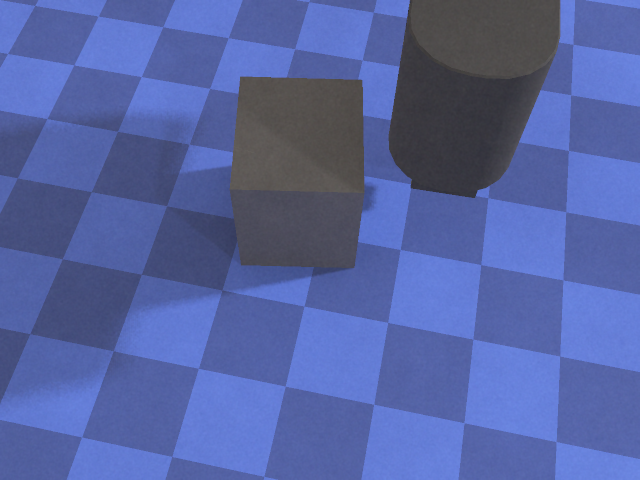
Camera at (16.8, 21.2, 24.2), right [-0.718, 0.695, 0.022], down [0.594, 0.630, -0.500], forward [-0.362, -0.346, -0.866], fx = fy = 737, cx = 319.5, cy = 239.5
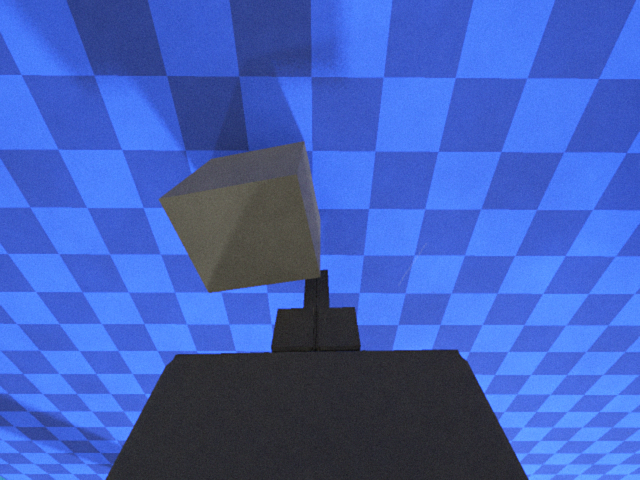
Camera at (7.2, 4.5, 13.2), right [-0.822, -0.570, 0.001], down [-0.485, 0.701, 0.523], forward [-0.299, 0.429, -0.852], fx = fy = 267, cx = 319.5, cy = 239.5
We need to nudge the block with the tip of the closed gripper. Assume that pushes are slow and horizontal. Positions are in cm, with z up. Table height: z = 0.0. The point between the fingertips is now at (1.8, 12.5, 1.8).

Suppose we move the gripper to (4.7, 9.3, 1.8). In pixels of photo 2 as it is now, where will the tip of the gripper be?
(303, 211)

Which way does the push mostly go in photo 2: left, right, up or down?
up

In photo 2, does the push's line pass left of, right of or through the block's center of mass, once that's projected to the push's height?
Right of it

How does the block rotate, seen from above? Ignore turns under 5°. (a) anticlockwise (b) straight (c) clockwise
a
